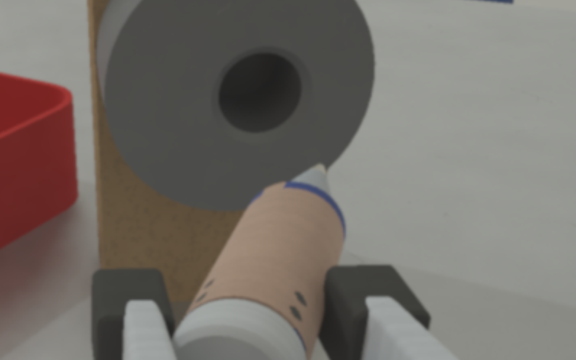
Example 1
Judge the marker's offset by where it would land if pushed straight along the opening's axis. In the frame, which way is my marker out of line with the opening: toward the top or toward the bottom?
bottom
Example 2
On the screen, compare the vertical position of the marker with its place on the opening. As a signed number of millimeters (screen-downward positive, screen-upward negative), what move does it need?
-9.2 mm
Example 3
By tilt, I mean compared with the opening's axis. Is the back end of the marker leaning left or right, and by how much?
Left, 22°
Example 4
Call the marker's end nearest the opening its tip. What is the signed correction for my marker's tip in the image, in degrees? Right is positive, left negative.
-22°
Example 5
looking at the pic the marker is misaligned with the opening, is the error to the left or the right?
to the right
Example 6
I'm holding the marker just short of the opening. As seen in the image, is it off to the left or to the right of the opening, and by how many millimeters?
To the right, 9.4 mm
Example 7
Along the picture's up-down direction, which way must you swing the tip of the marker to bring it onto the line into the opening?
Upward
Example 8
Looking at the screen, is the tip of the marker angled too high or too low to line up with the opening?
Too low
